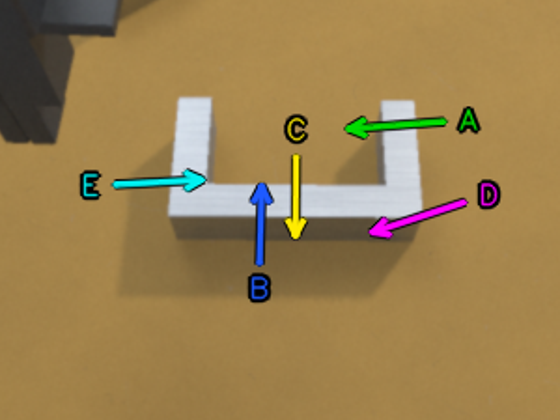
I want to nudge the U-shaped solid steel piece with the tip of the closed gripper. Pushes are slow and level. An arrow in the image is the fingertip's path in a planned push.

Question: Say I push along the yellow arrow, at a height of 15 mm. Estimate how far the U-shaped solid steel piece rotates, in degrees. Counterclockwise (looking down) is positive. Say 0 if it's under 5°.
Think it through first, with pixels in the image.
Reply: The push goes from [296, 156] to [295, 235].
In the image, it goes mostly down.
The center of mass is at [295, 186].
The push's line passes through the center of mass.
Pushing down, through the center of mass, slides it with almost no turn.
Answer: 0
